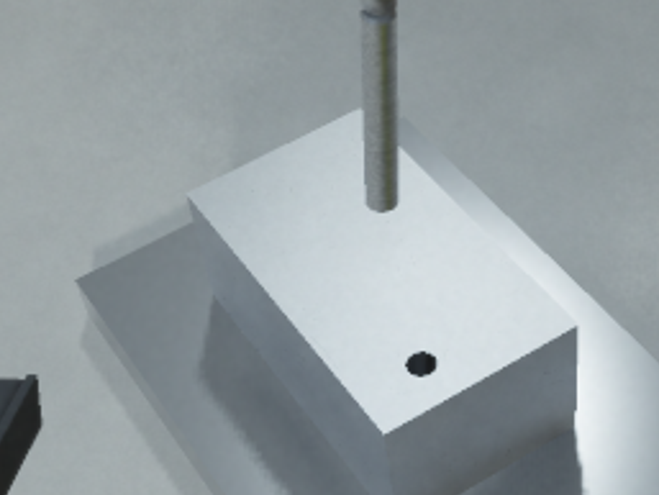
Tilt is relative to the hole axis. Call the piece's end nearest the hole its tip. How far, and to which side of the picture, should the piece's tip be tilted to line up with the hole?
5° to the right
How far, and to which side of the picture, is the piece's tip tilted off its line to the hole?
5° to the left
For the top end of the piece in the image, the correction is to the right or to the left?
left
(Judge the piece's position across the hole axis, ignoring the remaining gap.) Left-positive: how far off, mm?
2.8 mm
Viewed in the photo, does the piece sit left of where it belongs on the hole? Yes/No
Yes
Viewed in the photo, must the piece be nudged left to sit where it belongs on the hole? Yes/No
No
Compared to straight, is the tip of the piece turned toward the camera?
Yes
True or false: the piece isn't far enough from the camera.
True
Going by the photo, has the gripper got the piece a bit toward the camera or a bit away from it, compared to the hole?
A bit toward the camera, 7.0 mm.
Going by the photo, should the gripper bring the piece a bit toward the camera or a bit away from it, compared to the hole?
A bit away from the camera, 7.0 mm.
